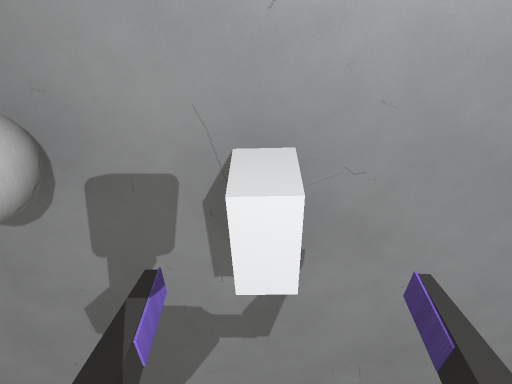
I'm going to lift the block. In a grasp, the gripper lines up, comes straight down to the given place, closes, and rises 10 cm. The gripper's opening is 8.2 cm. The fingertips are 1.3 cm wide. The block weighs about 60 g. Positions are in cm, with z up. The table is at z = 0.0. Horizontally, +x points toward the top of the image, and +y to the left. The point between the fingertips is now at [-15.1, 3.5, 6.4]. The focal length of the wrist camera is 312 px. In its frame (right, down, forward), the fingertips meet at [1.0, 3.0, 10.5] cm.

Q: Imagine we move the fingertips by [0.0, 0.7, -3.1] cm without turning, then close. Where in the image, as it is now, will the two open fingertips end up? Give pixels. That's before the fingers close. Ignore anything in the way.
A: [167, 219] and [363, 222]

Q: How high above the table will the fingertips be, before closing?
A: 3.3 cm

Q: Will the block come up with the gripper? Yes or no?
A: Yes
